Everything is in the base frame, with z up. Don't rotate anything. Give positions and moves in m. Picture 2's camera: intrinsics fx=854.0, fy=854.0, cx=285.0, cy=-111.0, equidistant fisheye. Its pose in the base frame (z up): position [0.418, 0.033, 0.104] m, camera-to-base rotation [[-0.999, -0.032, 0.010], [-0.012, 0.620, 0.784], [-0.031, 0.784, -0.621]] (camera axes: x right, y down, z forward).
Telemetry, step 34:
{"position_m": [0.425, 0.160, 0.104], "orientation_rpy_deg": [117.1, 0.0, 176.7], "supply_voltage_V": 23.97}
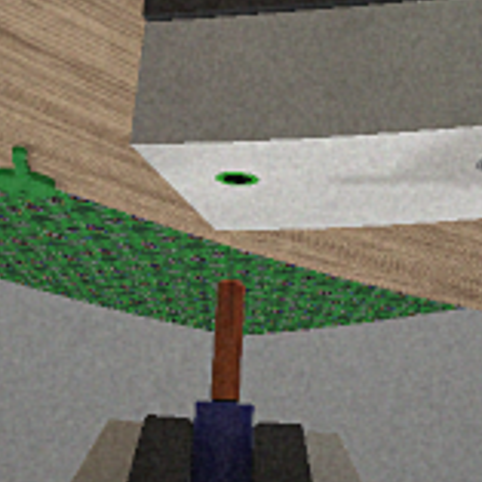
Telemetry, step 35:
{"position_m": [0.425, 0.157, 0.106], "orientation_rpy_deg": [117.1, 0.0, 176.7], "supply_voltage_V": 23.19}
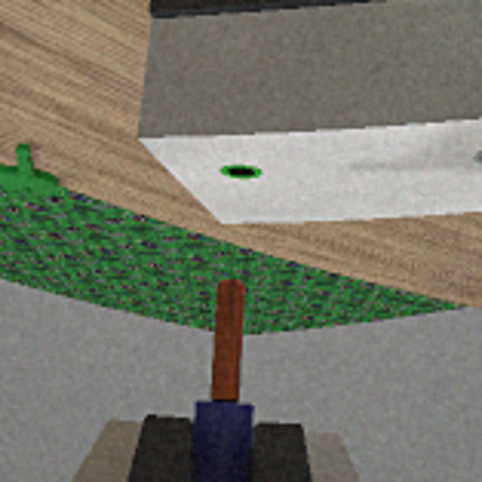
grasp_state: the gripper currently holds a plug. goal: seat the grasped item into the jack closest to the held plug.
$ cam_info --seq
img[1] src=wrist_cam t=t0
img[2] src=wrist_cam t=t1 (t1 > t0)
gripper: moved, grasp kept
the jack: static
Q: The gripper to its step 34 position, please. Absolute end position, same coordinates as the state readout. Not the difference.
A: [0.425, 0.160, 0.104]
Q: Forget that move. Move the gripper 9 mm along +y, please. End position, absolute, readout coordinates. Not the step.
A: [0.425, 0.166, 0.106]
